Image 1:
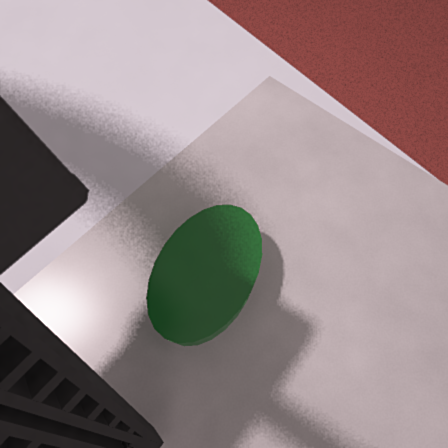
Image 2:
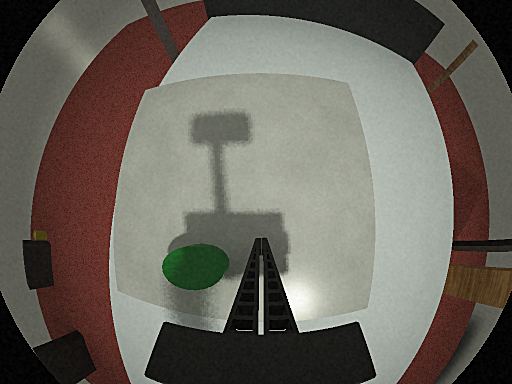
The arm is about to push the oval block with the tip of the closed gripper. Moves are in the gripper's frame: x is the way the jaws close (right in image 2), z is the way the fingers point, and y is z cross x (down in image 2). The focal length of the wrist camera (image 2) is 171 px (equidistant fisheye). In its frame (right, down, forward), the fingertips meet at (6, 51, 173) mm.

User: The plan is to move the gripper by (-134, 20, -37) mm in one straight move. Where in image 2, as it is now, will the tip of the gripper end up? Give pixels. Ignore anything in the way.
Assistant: (142, 266)

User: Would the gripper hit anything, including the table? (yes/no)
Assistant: yes
